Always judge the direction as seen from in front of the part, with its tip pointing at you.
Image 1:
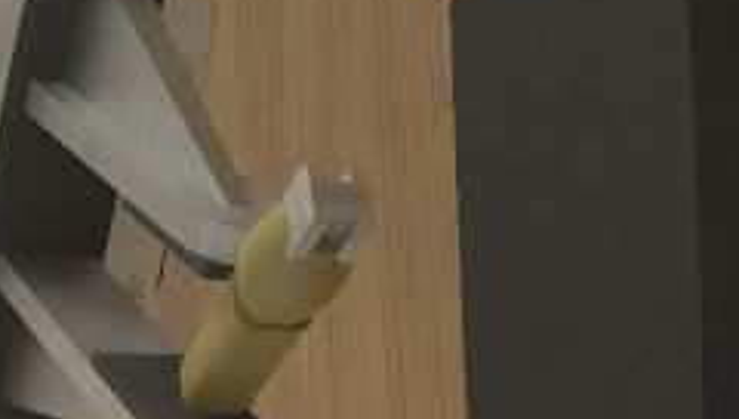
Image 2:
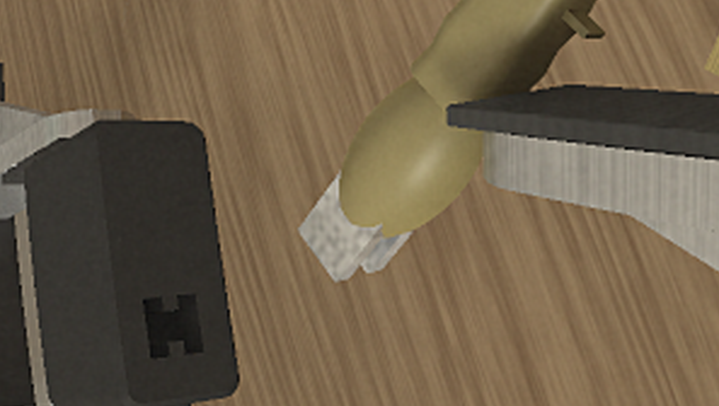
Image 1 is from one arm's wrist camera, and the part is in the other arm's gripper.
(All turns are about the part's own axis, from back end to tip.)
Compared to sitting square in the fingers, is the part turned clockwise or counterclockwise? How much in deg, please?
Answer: Counterclockwise, 7 degrees
